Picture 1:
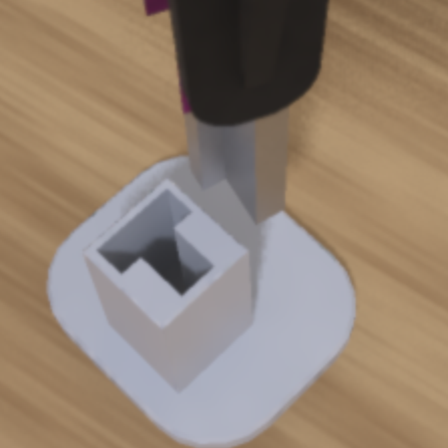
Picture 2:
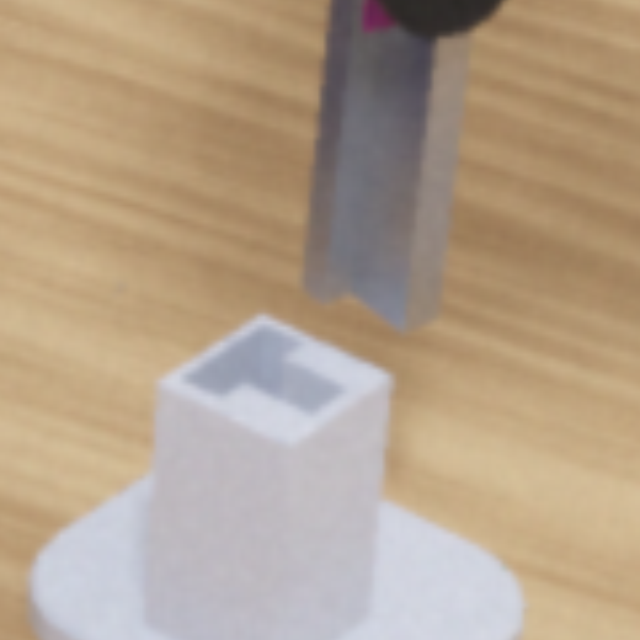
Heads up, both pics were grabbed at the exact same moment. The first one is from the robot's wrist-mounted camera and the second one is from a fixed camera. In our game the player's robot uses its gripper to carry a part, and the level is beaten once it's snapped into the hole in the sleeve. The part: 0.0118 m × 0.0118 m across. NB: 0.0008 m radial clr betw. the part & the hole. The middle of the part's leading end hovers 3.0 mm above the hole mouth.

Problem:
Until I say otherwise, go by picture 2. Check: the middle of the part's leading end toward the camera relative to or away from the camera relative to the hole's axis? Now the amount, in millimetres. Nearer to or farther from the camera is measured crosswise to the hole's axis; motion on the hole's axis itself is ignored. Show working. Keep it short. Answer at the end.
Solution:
Picture 2: tip at (383, 301), hole at (275, 376)
Picture 1: tip at (248, 185), hole at (164, 249)
Let g be the gap along the axis, d the offset away from picture 2's camera, and s the offset to the right in picture 2
s ≈ 10.0 mm
In picture 2 it looks 8.1 mm out along the axis: 0.83 g + 0.55 d - 0.01 s = 8.1
In picture 1 it looks 6.3 mm out along the axis: 0.41 g + 0.84 d - 0.36 s = 6.3
Solving: g = 3.1 mm, d = 10.3 mm
So: 10.3 mm away
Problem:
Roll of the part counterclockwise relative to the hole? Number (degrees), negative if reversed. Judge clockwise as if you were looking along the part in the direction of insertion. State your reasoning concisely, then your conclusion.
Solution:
Across its tip, its midline runs from (337, 318) to (428, 284)
Matched to the hole, that would run from (347, 325) to (417, 278)
So it's rolled about 14° clockwise
So: -14
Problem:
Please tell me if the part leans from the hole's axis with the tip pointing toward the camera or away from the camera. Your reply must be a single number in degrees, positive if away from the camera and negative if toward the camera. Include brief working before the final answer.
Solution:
If it were straight, the part would be seen about 58° from end-on
It's seen about 57° from end-on
Its tail end leans 58 - 57 = 1° toward the camera, so its tip points away from the camera
So: 1
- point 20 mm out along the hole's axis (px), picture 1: (150, 183)
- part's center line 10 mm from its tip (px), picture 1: (247, 151)
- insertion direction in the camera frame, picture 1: [0.02, 0.43, 0.90]
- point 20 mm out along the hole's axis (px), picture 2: (289, 201)
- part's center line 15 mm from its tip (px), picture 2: (397, 174)
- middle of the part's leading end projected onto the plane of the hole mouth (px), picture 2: (380, 326)
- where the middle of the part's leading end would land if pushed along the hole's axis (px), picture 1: (249, 194)
